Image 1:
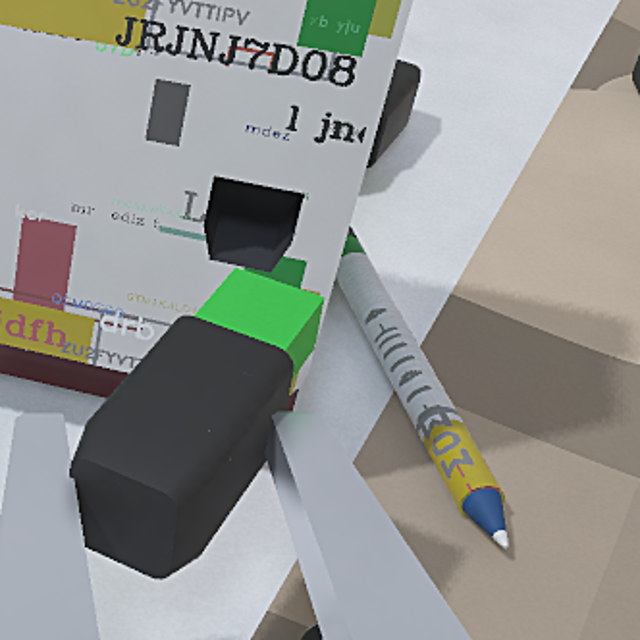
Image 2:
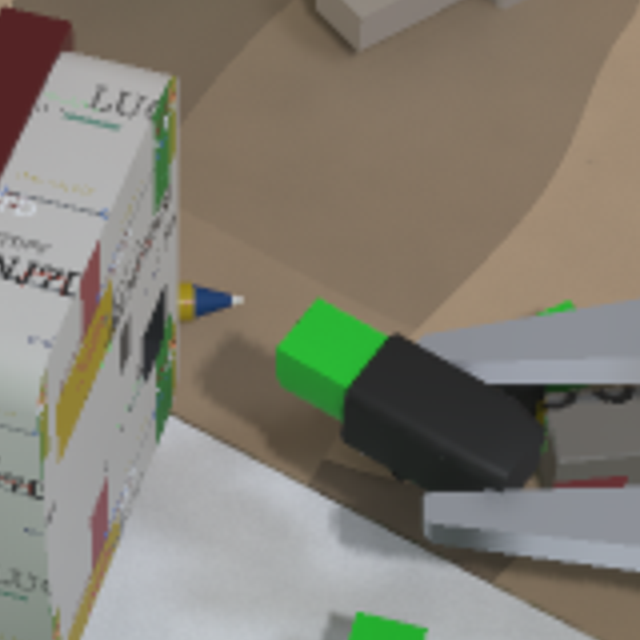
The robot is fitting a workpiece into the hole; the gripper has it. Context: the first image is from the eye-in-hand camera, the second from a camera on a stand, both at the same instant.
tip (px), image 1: (273, 322)
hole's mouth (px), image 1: (249, 226)
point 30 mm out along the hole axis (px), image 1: (226, 342)
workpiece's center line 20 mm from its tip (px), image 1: (210, 402)
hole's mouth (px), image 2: (154, 337)
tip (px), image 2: (295, 345)
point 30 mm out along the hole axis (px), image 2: (324, 380)
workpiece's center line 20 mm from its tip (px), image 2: (395, 402)
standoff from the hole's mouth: 23.3 mm
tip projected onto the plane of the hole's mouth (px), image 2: (164, 313)
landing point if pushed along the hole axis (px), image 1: (286, 233)

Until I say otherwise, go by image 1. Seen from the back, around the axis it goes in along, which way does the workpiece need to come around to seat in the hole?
Clockwise

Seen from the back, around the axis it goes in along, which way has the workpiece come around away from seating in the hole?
Counterclockwise

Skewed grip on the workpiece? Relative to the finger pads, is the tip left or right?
right

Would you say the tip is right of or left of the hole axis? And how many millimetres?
5.6 mm right

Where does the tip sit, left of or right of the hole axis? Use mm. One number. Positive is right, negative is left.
+5.6

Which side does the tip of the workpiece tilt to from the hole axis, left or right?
right

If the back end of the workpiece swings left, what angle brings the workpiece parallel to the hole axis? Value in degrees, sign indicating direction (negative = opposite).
-18

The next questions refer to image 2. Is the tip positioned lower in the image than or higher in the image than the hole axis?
higher
